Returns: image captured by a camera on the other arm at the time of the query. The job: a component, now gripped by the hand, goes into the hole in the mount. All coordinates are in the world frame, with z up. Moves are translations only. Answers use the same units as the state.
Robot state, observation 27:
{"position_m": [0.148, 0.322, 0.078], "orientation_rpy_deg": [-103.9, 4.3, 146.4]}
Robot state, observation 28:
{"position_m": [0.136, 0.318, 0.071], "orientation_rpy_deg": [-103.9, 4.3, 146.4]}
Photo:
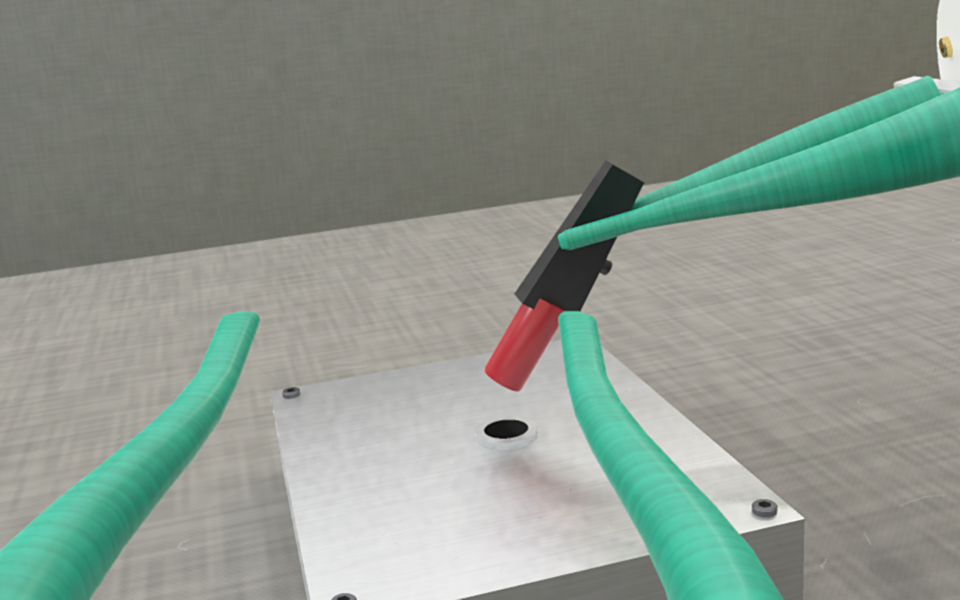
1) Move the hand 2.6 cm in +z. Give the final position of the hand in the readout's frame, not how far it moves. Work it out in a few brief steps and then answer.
Now at [0.136, 0.318, 0.071]
Move by [0.000, 0.000, 0.026]
x: 0.136 + 0.000 = 0.136
y: 0.318 + 0.000 = 0.318
z: 0.071 + 0.026 = 0.097
Answer: [0.136, 0.318, 0.097]

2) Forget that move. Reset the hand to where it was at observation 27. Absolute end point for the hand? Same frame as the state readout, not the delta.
[0.148, 0.322, 0.078]
